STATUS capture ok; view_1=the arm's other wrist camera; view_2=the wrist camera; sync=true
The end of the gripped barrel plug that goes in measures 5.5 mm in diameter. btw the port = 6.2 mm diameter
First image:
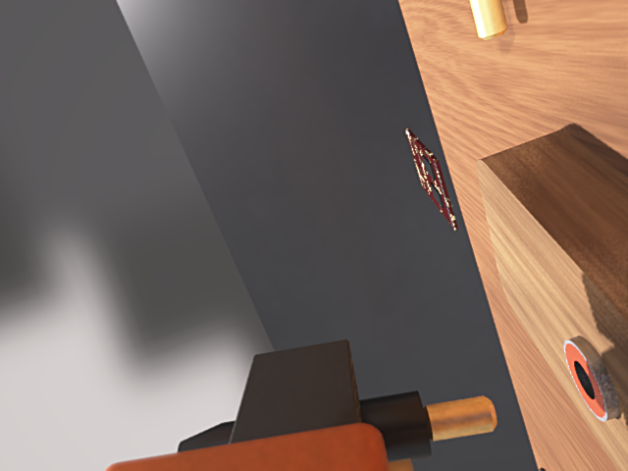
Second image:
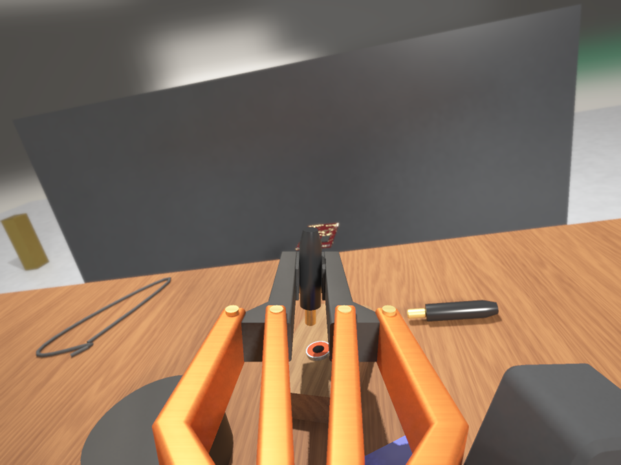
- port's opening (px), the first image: (584, 379)
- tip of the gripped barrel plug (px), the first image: (493, 412)
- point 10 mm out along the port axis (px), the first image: (521, 400)
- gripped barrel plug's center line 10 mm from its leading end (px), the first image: (430, 422)
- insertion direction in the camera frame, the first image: [0.94, -0.34, -0.08]
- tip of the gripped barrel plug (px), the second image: (310, 323)
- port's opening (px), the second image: (318, 349)
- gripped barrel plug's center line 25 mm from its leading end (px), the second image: (310, 279)
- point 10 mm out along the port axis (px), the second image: (314, 332)
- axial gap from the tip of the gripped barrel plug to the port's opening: 14.5 mm
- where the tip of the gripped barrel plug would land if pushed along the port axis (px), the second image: (315, 347)
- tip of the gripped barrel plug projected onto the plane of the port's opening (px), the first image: (582, 383)
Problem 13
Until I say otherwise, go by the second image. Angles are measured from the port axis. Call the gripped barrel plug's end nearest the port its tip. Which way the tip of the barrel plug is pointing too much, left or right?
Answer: It points too much to the left.
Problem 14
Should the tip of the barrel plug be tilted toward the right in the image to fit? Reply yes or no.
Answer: yes
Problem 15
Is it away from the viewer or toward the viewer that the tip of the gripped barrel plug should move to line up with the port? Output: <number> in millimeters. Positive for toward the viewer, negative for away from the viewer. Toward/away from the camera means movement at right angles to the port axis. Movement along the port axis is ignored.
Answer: 1.7
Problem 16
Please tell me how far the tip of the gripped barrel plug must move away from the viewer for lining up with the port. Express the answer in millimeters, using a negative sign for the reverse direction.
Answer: -1.7
